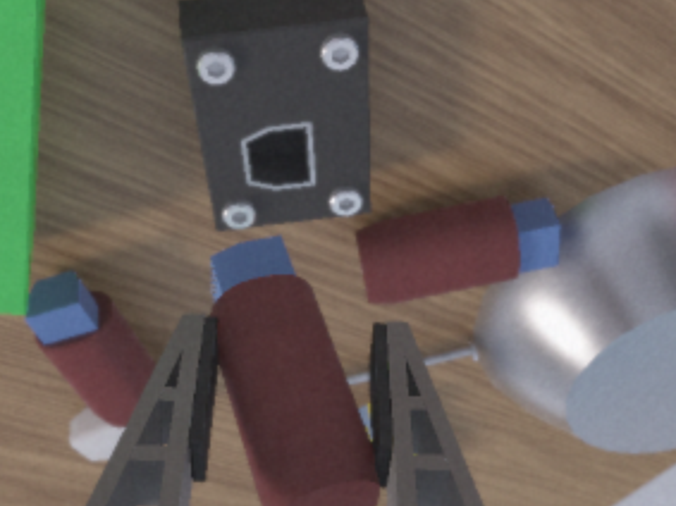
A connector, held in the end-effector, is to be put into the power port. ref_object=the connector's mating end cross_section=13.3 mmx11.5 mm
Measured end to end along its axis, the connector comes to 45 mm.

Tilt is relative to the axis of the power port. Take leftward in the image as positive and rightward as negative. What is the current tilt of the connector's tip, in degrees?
10°
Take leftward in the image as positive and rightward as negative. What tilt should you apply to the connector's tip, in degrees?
-10°
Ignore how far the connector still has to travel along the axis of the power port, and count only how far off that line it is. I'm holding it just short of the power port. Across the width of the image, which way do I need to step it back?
To the right.
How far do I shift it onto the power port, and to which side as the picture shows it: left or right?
8.5 mm to the right
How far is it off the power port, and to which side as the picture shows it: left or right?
8.5 mm to the left
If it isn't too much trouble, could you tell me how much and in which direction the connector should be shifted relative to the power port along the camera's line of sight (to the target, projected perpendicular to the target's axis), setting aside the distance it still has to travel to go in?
11.1 mm away from the camera
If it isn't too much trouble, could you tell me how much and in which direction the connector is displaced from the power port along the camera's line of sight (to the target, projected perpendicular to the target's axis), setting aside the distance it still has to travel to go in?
11.1 mm toward the camera
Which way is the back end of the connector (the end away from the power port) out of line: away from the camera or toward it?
Away from the camera
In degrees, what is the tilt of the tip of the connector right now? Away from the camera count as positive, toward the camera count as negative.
-7°
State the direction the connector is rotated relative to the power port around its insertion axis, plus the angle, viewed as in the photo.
clockwise, 6°
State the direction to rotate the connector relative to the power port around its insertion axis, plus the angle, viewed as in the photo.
counterclockwise, 6°
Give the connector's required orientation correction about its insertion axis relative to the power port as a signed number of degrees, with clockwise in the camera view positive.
-6°
